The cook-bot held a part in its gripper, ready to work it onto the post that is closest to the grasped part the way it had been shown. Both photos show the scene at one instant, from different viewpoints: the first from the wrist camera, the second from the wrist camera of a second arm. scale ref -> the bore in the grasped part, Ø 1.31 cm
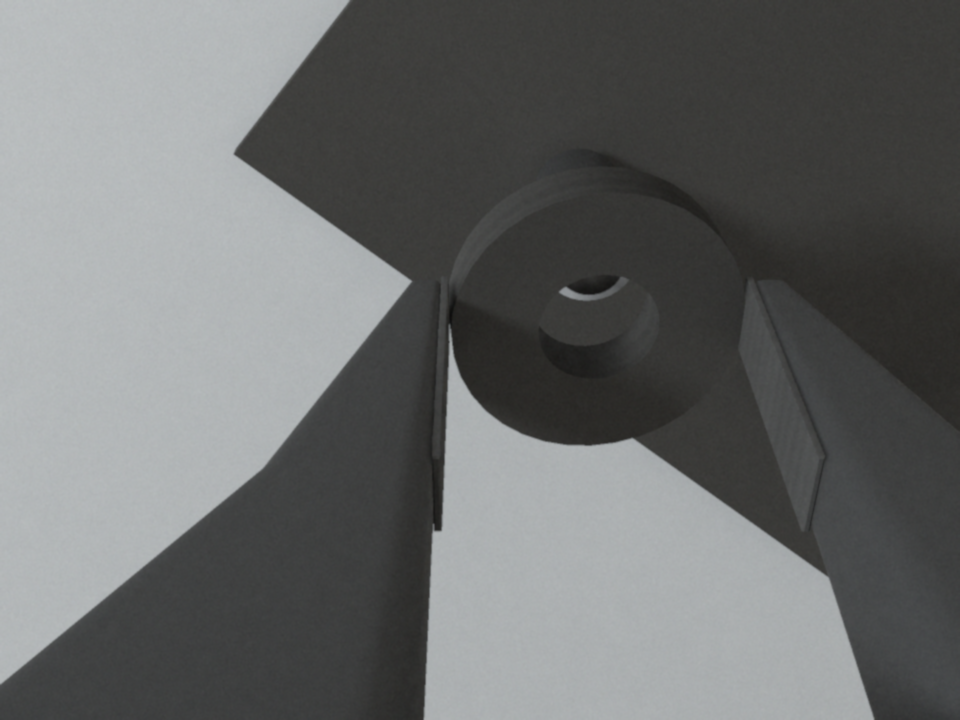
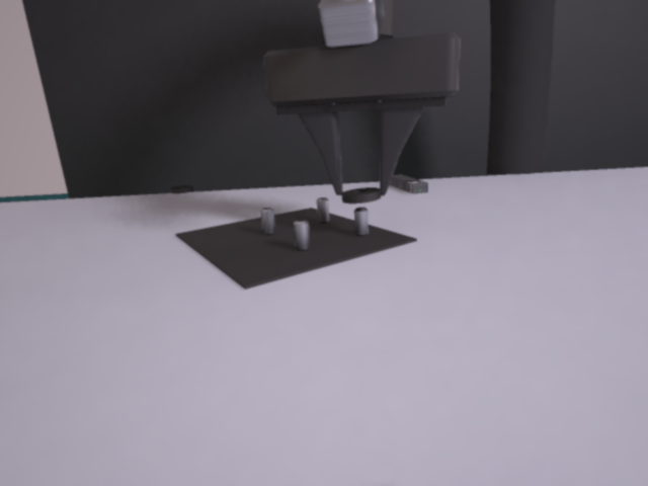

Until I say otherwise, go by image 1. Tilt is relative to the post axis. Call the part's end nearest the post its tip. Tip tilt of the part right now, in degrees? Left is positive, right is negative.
+5°
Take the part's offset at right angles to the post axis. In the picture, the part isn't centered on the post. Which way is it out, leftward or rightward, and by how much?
Leftward, 0.7 mm
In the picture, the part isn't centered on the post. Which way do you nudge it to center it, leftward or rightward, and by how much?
Rightward, 0.7 mm
